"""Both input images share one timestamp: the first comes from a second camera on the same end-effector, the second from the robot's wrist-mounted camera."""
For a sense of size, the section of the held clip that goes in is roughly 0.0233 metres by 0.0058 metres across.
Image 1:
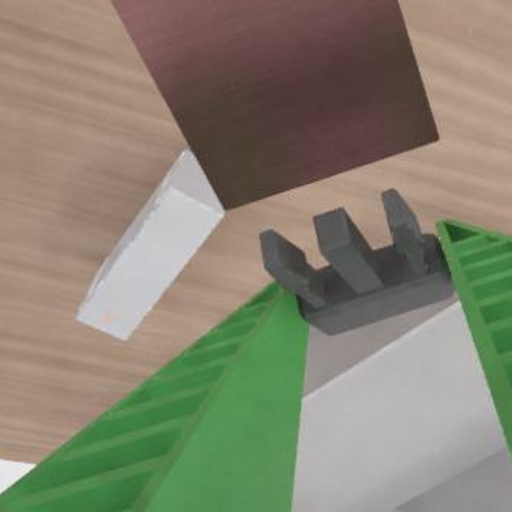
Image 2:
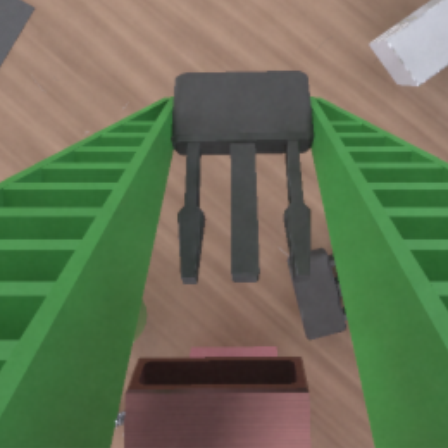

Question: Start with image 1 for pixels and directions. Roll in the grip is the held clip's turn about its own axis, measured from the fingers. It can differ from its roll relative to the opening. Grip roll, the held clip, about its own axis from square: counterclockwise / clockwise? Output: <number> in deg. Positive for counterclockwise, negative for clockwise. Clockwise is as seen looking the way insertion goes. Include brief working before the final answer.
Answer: Across its tip, its midline runs from (261, 251) to (400, 204)
Square in the fingers, that would run from (261, 251) to (401, 205)
So it's rolled about 0°
Answer: 0

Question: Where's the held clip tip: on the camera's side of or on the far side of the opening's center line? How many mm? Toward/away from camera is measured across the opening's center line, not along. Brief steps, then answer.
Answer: Image 1: tip at (330, 228), opening at (330, 158)
Image 2: tip at (245, 279), opening at (218, 372)
Let g be the gap along the axis, d the offset away from image 1's camera, and s the offset to the right in image 1
s ≈ -3.7 mm
In image 1 it looks 9.1 mm out along the axis: 0.89 g - 0.46 d - 0.01 s = 9.1
In image 2 it looks 12.4 mm out along the axis: 0.89 g + 0.44 d + 0.1 s = 12.4
Solving: g = 12.3 mm, d = 4.1 mm
Answer: Far side, 4.1 mm

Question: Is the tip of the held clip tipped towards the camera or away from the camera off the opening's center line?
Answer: Towards
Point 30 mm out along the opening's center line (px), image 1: (398, 322)
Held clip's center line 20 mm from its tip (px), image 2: (243, 162)
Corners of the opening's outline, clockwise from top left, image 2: (145, 361), (294, 359), (298, 383), (136, 385)
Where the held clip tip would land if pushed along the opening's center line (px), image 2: (246, 360)
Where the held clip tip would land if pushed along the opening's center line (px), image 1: (298, 156)

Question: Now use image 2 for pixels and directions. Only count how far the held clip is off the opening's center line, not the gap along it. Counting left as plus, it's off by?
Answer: -4.4 mm

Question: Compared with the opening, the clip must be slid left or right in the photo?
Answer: Left

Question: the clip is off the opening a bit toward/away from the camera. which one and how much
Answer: away, 3.2 mm
